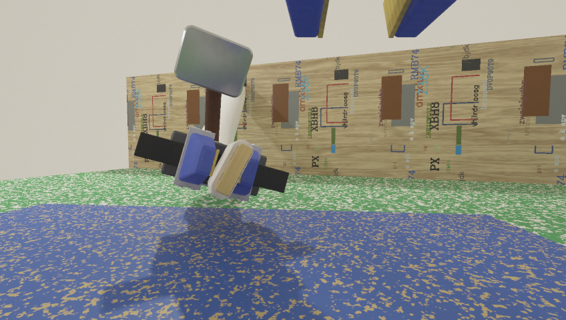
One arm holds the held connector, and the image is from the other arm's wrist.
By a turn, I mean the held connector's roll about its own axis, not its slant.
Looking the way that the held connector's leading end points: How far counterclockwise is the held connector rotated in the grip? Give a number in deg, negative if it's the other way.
13
